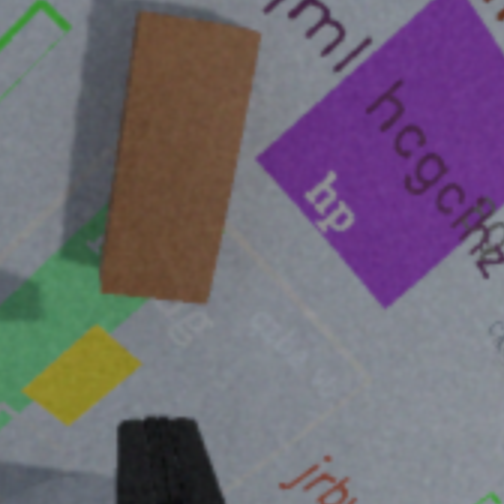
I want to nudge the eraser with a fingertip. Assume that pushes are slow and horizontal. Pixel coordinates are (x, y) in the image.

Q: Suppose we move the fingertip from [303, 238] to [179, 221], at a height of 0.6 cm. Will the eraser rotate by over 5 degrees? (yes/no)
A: yes
